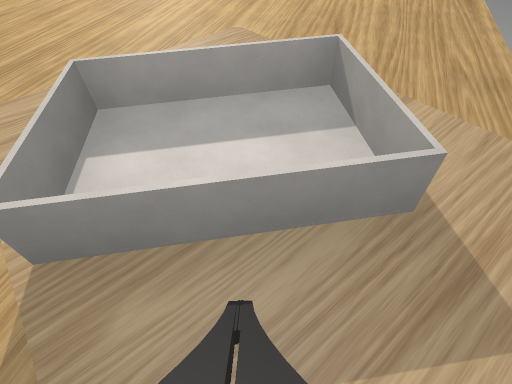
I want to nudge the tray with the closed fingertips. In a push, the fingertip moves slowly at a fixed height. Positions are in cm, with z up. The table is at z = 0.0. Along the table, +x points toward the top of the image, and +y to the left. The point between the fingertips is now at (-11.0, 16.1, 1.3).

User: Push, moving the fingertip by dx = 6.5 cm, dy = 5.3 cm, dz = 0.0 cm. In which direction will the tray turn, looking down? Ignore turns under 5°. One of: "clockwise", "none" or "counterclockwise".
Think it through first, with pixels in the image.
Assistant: The push goes from (240, 306) to (154, 196).
In the image, it goes mostly up.
The center of mass is at (220, 135).
The push's line passes left of the center of mass.
Pushing up, left of the center of mass, turns it clockwise.
Answer: clockwise
